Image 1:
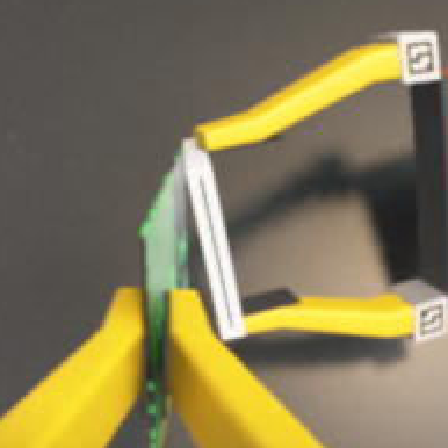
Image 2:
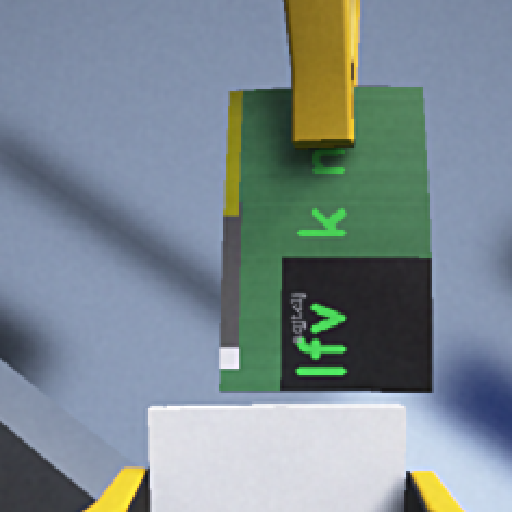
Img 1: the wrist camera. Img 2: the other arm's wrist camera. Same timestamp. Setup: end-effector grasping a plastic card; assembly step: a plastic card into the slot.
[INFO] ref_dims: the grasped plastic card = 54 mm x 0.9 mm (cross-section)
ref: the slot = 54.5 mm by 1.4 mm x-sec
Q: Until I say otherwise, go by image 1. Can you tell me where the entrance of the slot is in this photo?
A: [217, 256]

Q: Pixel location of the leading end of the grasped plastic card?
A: [184, 228]

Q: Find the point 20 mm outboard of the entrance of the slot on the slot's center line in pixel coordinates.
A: [222, 279]

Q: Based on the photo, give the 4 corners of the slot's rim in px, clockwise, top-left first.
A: [198, 180], [203, 179], [233, 326], [229, 327]

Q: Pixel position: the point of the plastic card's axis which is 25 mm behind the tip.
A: [177, 256]

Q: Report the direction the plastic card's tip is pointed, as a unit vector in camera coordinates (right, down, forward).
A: [0.12, -0.35, 0.93]

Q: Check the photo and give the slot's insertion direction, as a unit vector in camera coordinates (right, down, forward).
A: [0.02, -0.35, 0.94]

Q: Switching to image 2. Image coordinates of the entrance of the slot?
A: [277, 406]

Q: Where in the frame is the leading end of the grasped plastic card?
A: [325, 391]

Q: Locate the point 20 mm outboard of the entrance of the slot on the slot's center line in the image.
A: [277, 321]

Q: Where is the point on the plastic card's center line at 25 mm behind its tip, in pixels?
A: [326, 293]

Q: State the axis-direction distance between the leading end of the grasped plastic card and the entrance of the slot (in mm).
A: 3.0

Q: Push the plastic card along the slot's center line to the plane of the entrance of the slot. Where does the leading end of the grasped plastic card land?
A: [325, 403]

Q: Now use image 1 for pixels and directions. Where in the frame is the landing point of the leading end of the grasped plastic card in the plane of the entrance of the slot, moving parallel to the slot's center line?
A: [184, 225]

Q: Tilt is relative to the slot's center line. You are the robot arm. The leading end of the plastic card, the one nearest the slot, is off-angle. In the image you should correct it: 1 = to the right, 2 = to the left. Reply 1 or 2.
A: 2

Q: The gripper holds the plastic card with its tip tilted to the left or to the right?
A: The tip is tilted to the right.

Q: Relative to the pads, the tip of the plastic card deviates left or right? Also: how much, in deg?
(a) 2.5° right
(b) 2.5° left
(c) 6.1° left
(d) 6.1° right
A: d

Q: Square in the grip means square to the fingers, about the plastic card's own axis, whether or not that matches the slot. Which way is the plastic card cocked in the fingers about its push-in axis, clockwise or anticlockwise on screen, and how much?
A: anticlockwise, 4.1°

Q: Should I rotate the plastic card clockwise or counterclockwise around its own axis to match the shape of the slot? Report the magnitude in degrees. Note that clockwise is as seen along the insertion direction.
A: 10.6° counterclockwise

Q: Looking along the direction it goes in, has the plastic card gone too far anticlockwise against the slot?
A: No

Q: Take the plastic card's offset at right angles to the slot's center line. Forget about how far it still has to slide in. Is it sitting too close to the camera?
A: Yes

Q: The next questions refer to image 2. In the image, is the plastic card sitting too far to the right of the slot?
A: Yes

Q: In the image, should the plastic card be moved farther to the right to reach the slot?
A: No
